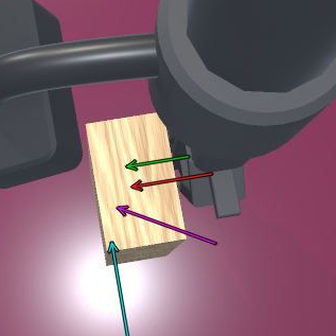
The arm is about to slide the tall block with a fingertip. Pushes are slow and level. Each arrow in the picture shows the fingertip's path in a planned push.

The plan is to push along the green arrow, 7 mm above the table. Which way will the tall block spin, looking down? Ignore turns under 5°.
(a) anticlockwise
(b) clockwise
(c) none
a
